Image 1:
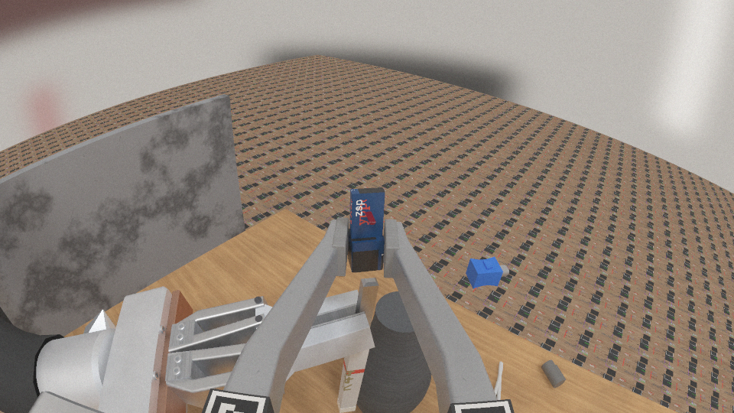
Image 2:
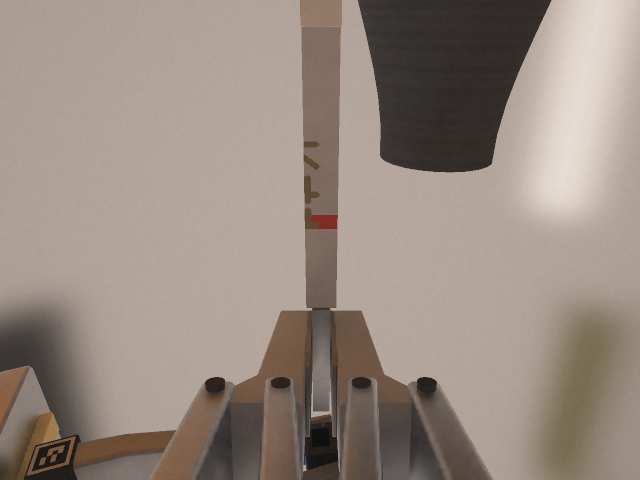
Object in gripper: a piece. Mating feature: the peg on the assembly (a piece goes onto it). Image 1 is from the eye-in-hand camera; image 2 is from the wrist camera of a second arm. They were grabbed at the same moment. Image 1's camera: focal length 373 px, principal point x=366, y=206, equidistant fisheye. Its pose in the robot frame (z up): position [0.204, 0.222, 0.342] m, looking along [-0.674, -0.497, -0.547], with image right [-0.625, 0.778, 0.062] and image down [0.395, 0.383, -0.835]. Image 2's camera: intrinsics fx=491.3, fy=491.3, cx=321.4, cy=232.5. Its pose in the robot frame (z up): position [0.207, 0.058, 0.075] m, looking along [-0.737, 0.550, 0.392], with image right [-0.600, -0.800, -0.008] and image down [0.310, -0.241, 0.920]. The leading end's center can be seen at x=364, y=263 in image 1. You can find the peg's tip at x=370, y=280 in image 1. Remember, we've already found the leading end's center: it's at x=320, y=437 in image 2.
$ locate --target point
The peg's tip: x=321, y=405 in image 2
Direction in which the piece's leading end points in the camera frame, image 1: [-0.03, 0.89, 0.46]
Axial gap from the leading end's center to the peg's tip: 11.8 mm
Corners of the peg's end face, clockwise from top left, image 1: x=364, y=278, x=374, y=277, x=375, y=281, x=366, y=282
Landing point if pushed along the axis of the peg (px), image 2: x=320, y=414
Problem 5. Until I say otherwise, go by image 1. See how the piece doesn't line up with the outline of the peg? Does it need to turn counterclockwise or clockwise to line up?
counterclockwise
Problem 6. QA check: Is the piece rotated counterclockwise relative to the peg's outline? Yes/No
No
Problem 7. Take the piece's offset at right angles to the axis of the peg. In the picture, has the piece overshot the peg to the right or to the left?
It has overshot to the left.
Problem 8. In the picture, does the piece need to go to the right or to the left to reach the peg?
It needs to go to the right.
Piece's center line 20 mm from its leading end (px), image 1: x=366, y=228
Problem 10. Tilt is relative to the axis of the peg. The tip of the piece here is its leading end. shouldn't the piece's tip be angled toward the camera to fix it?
no
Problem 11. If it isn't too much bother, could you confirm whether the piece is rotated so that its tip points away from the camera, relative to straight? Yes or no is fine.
No
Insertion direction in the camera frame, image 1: [-0.13, 0.84, 0.52]
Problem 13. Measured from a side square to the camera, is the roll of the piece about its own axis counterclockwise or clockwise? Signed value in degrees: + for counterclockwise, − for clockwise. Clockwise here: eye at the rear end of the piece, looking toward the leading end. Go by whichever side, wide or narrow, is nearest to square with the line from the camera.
13
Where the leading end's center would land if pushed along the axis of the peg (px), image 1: x=362, y=281
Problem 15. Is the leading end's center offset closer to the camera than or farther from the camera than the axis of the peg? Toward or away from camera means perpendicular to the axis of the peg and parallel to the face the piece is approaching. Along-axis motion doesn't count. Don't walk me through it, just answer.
Closer
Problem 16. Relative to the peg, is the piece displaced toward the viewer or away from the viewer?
Toward the viewer
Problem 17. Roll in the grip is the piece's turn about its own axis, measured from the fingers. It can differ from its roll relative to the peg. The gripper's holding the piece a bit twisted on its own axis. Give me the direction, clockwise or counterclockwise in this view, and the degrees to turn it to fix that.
Clockwise, 13°
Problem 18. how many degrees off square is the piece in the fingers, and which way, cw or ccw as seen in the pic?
13° ccw
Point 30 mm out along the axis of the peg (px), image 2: x=321, y=459
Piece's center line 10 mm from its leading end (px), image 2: x=323, y=456
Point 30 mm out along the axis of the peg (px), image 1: x=378, y=233
